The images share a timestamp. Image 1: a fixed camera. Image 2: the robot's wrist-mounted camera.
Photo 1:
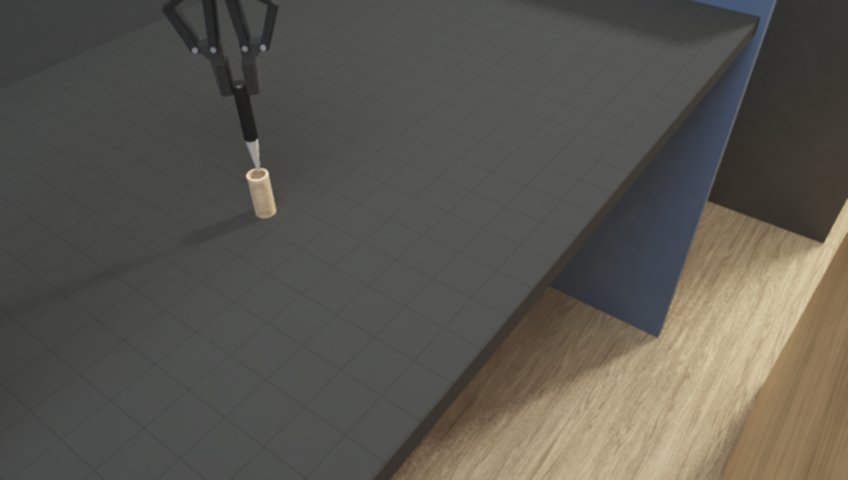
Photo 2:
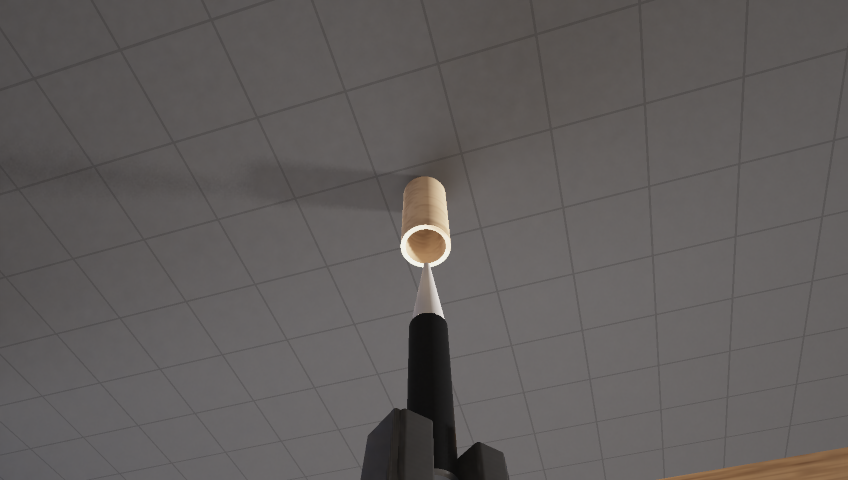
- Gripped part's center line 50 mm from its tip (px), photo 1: [248, 126]
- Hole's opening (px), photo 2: [425, 246]
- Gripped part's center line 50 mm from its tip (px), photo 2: [428, 353]
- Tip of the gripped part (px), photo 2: [426, 264]
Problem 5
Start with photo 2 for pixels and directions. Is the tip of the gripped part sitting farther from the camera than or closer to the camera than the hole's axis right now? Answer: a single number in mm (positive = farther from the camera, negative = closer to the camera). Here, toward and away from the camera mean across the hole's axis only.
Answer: 5
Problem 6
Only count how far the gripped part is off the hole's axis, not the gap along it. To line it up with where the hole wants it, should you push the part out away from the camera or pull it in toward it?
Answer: Pull in
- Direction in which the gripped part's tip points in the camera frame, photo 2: [-0.01, -0.52, 0.86]
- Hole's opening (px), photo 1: [257, 174]
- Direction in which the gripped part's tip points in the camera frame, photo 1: [0.02, 0.74, 0.68]
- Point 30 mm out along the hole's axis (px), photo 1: [251, 149]
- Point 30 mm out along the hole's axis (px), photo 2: [426, 291]
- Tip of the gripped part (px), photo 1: [258, 171]
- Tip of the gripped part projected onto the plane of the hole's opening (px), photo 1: [259, 176]
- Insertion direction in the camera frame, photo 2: [-0.01, -0.52, 0.86]
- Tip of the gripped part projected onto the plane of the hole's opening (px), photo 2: [426, 255]
